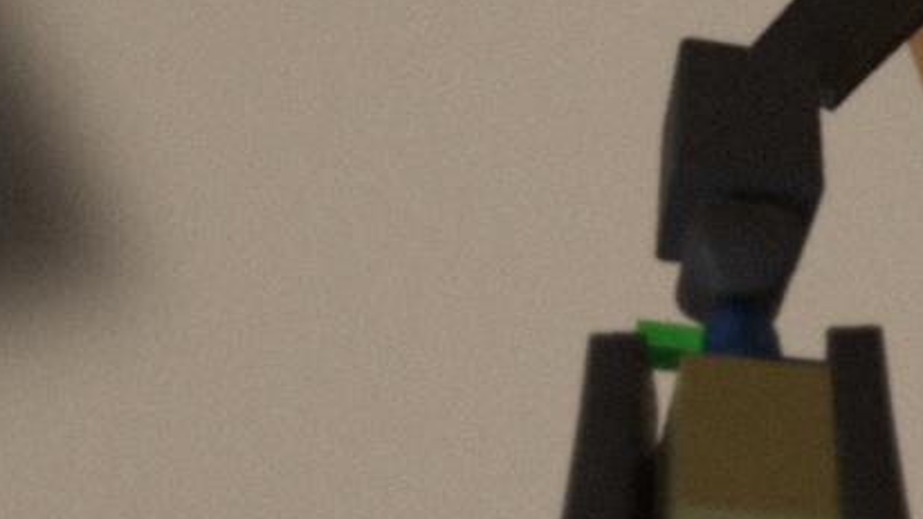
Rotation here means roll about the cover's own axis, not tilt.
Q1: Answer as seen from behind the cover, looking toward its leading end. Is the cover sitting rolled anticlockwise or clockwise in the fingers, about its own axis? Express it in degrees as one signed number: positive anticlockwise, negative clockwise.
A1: -13
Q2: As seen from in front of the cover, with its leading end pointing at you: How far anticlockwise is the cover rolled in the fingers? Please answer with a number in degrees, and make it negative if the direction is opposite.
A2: +13
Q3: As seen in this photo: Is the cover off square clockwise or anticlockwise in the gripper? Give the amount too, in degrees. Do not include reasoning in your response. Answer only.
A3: Clockwise, 13 degrees
